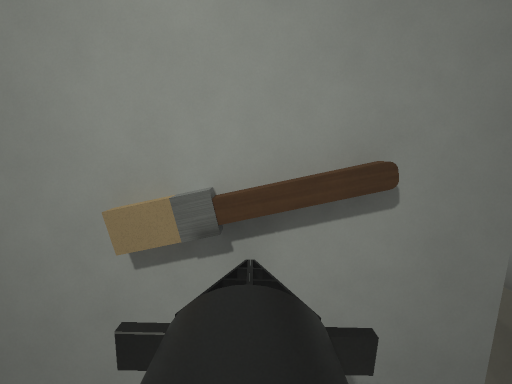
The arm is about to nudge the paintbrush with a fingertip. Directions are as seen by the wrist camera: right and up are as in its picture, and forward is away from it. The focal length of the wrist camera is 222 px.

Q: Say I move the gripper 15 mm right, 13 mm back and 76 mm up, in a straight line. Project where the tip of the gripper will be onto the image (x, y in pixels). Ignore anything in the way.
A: (273, 155)

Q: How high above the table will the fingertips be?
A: 5 mm

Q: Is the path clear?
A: No

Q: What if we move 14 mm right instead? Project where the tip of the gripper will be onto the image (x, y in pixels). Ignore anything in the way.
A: (270, 265)

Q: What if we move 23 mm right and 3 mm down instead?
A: (282, 270)
